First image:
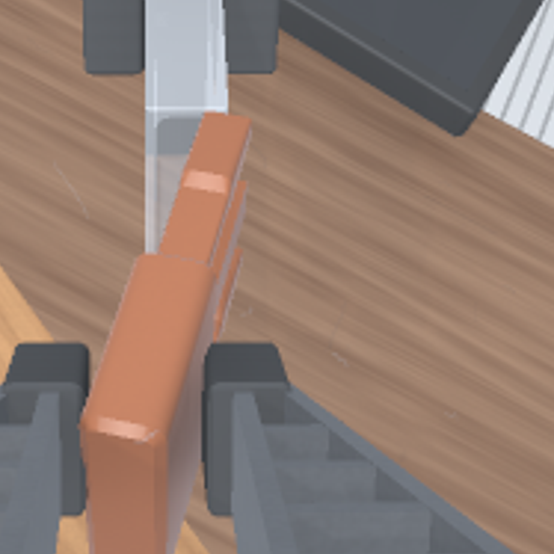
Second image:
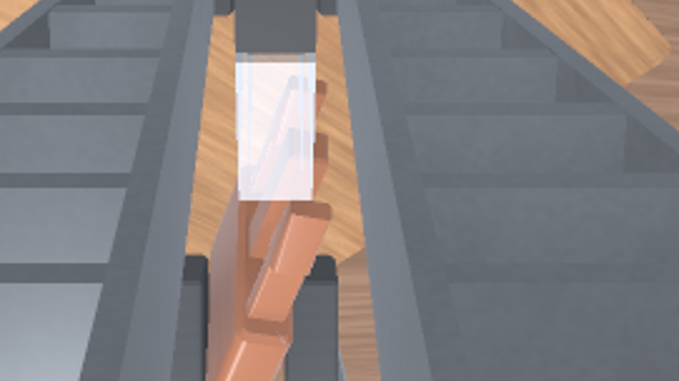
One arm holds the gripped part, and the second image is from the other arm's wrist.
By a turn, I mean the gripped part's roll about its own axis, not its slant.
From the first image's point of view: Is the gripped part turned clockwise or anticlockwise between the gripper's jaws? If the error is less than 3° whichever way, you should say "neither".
neither

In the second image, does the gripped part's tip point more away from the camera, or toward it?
Toward
